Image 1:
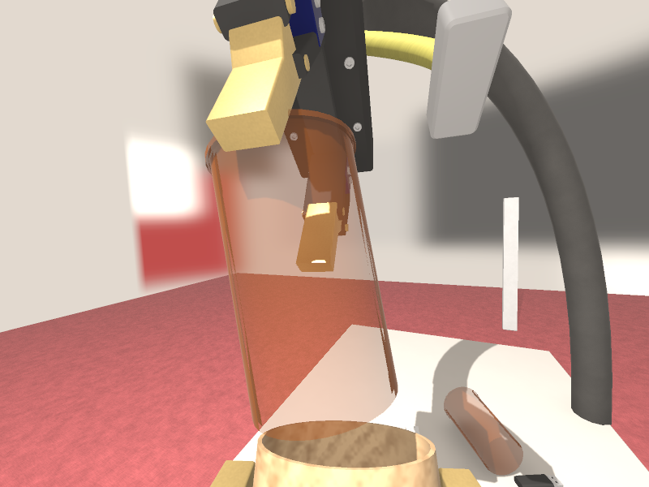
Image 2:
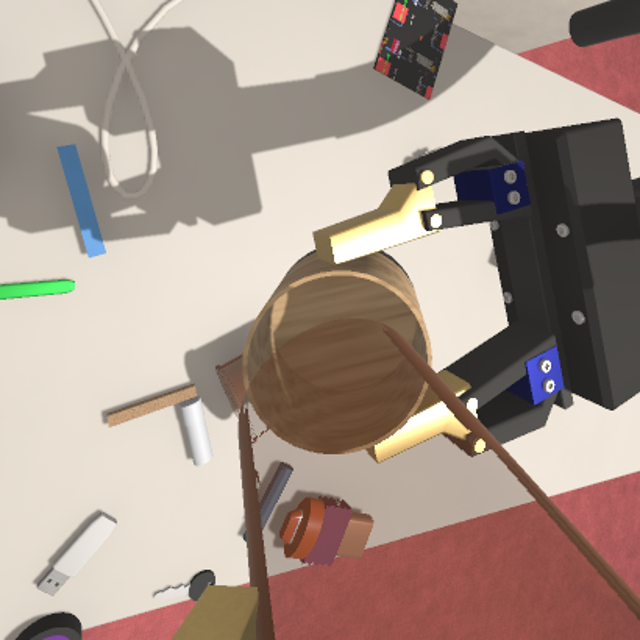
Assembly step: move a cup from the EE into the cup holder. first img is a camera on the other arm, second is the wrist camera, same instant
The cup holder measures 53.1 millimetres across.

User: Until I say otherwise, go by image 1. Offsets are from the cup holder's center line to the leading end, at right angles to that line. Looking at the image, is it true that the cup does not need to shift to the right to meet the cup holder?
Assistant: No
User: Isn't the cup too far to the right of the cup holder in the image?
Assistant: No
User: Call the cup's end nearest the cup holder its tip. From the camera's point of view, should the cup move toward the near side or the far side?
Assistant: Toward the near side.
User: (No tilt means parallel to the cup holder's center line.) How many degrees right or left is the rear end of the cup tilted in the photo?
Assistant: 11° left.
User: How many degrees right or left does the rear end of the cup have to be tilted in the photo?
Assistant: 11° right.
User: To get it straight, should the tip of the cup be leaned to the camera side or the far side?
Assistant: Lean it 18° to the camera side.
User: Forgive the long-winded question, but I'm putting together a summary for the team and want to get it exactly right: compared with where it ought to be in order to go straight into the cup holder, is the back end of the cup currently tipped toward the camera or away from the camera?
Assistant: Toward
